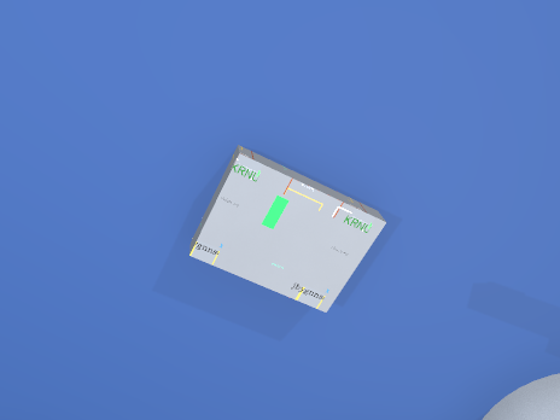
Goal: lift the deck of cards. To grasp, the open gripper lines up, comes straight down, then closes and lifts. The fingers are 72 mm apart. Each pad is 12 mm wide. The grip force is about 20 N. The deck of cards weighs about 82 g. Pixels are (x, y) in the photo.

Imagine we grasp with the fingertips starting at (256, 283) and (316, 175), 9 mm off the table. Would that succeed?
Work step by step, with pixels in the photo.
Way in: clear.
The fingers overlap it by 9 mm from their tips.
Width at the pads: 63 mm
Once gripped, the pads press on it head-on.
Weight: about 82 g
Center of mass: (284, 233), 0 mm horizontally from the middle of where it's gripped
The pads can hold that.
Answer: Yes.
